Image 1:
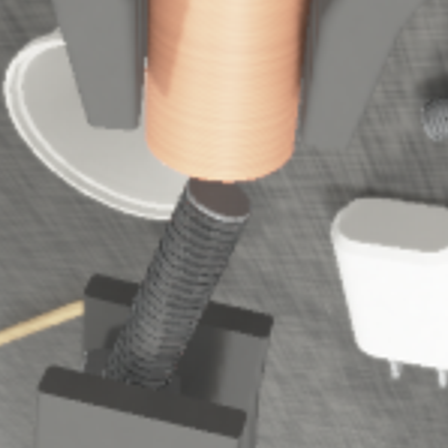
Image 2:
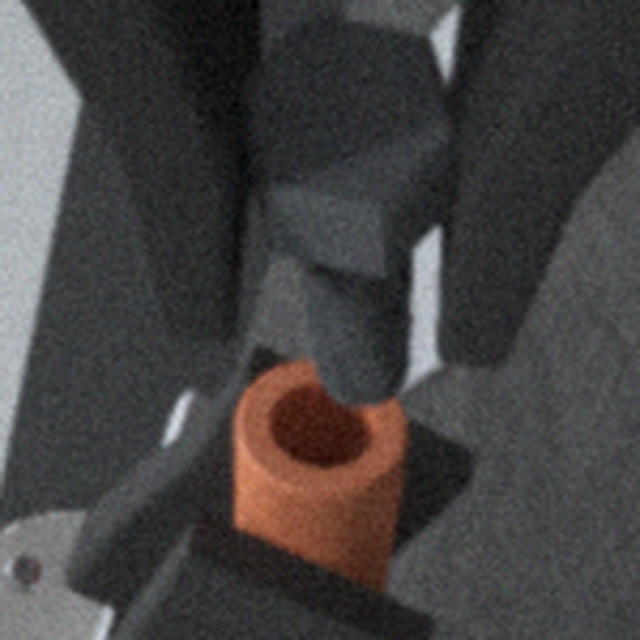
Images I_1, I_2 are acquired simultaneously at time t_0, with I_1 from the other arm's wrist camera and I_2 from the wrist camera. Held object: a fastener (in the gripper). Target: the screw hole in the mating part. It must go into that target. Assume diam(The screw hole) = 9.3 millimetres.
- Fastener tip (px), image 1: (220, 195)
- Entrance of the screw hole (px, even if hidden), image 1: (219, 141)
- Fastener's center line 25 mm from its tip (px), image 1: (145, 355)
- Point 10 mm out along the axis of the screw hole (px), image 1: (214, 223)
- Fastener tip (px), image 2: (363, 364)
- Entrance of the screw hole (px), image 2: (322, 424)
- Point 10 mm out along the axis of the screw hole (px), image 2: (328, 347)
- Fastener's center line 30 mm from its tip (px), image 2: (352, 176)
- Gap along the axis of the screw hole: 8.4 mm
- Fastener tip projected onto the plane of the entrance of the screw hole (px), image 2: (357, 428)
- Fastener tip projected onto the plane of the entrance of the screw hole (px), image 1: (225, 126)

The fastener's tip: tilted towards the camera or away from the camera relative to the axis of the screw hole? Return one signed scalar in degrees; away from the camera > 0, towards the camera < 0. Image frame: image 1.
1

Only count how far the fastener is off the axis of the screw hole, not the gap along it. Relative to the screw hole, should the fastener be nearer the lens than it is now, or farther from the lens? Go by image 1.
Nearer

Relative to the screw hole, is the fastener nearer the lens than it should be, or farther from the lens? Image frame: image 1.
Farther

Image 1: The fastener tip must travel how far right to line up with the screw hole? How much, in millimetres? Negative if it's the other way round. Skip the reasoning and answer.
-0.4

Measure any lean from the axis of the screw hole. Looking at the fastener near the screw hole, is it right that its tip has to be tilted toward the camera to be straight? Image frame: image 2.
Yes

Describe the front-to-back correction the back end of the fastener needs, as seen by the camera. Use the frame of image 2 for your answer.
Leaning away from the camera

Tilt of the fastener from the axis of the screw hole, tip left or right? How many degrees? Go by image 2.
Right, 4 degrees

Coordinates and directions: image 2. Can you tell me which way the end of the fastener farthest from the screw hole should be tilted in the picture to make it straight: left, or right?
Right
